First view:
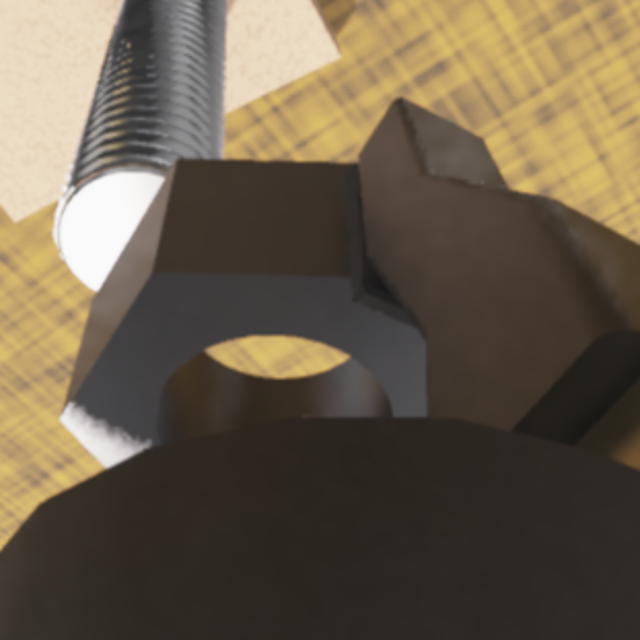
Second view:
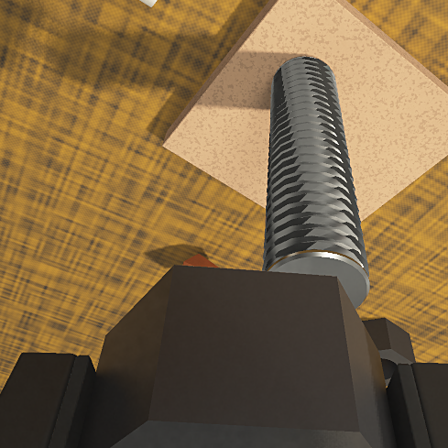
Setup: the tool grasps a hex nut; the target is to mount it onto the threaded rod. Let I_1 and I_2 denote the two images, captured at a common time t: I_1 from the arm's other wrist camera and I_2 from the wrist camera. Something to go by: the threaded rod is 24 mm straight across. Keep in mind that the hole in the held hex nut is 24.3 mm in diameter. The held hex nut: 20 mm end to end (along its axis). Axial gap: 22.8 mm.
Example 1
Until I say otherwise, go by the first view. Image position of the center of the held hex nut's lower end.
(279, 301)
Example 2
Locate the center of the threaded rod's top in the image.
(137, 240)
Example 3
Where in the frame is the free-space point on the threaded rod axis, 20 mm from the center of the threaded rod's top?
(124, 331)
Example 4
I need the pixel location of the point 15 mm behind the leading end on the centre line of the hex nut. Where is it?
(275, 390)
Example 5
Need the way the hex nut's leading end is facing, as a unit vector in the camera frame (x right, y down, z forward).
[0.01, -0.64, 0.77]
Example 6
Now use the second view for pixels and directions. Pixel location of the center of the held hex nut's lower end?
(244, 342)
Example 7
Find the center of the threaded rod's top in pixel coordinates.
(315, 290)
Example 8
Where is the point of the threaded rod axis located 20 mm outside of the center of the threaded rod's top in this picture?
(321, 378)
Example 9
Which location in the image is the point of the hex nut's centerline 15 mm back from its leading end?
(241, 442)
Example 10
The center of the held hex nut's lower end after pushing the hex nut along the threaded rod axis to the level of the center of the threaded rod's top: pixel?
(252, 240)
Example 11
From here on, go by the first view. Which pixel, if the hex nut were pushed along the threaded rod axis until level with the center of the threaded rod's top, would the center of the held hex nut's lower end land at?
(273, 199)
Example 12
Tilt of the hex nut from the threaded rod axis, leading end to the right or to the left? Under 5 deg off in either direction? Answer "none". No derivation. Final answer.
none
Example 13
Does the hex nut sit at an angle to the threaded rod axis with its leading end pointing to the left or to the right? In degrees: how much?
right, 4 deg
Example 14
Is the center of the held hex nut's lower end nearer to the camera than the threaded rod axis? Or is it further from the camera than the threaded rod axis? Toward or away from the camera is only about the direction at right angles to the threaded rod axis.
nearer
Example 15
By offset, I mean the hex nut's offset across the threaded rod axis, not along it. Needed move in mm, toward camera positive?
-7.8 mm
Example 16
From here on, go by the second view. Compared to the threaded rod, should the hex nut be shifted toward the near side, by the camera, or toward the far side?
Toward the far side, 15.2 mm.
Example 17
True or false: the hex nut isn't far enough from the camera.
True
